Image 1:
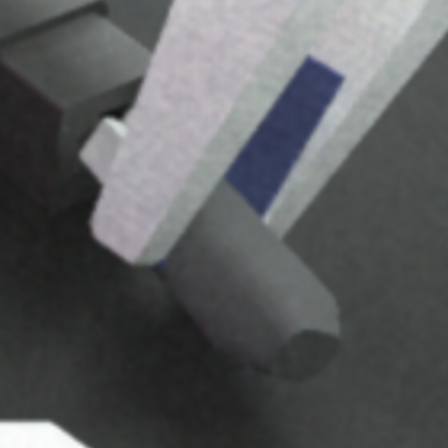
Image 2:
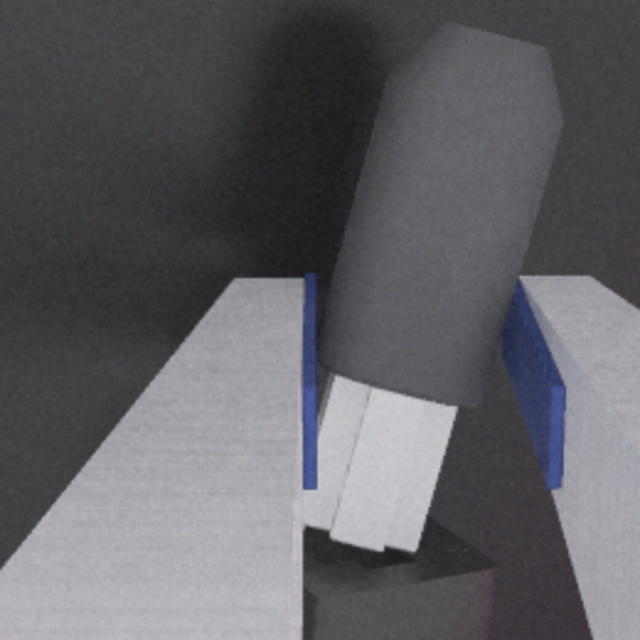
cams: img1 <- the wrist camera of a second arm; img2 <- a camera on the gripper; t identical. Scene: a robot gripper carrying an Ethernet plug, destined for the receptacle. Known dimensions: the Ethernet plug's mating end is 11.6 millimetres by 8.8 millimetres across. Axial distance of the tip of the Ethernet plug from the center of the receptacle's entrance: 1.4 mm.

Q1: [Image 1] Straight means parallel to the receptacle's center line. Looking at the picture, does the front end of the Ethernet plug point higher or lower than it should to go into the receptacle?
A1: higher

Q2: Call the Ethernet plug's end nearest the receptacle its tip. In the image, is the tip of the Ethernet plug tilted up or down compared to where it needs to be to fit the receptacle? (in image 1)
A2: up
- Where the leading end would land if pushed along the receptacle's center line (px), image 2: (352, 541)
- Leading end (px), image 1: (119, 144)
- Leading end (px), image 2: (353, 527)
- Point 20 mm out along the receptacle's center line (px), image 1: (204, 214)
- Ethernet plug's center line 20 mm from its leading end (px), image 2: (409, 328)
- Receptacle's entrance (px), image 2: (358, 540)

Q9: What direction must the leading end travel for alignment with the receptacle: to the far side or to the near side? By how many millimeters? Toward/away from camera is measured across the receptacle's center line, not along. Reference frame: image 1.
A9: 0.5 mm to the near side
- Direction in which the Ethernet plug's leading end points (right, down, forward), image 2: [-0.26, 0.96, 0.14]
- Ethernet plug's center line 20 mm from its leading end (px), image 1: (191, 226)

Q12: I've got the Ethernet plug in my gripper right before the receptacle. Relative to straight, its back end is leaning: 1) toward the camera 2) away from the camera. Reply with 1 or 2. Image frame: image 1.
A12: 1
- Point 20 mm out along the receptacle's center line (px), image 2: (377, 340)
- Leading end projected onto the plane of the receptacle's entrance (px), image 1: (112, 139)

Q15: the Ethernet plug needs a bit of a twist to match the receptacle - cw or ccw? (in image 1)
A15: ccw

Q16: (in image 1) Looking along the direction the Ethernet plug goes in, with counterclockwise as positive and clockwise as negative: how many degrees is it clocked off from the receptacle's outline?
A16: -30°
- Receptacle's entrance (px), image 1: (109, 140)
